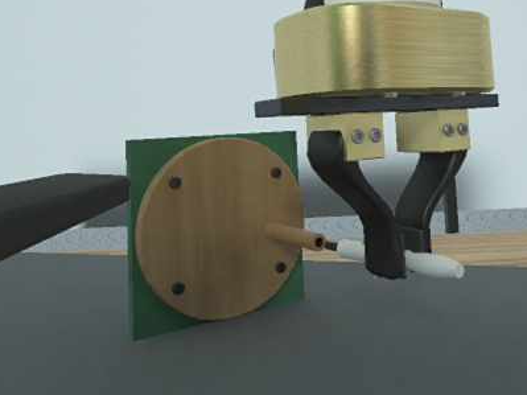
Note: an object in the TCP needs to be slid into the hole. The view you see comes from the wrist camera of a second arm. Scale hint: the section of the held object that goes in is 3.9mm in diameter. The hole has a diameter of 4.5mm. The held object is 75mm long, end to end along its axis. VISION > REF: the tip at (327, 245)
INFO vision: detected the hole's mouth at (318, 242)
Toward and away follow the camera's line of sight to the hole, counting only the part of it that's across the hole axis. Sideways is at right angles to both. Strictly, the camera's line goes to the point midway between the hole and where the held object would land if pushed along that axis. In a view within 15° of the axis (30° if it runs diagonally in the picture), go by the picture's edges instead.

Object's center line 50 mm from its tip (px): (408, 260)
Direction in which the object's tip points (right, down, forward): [-0.62, 0.11, 0.77]
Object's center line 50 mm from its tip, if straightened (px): (400, 263)
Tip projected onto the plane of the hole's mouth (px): (321, 243)
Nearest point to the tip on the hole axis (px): (325, 244)
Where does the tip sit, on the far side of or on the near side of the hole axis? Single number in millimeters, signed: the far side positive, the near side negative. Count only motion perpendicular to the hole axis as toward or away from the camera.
1.6
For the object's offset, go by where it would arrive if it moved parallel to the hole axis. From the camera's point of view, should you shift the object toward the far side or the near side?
The near side
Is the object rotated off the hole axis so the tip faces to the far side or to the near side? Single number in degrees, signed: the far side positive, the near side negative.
-4
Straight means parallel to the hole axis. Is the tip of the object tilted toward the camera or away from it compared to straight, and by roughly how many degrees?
Toward the camera, 4°
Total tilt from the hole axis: 5°
